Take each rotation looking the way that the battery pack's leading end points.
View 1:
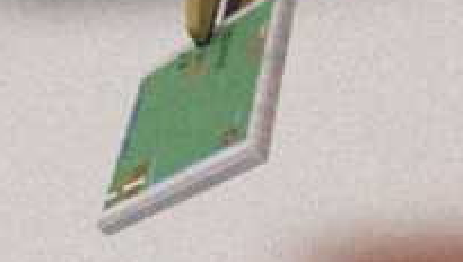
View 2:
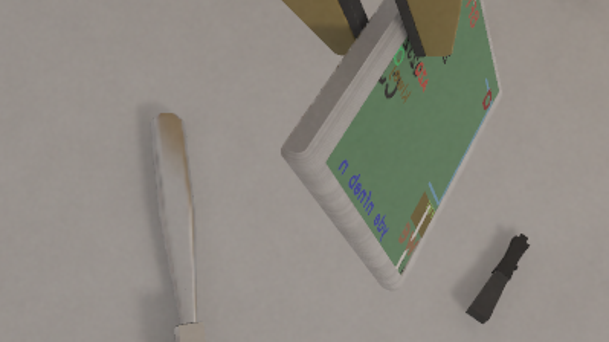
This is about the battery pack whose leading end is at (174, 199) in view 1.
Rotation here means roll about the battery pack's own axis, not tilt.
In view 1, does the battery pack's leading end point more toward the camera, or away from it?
Toward
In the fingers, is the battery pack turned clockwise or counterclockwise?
Clockwise
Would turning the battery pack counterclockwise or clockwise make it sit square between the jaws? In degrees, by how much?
Counterclockwise, 18.9 deg
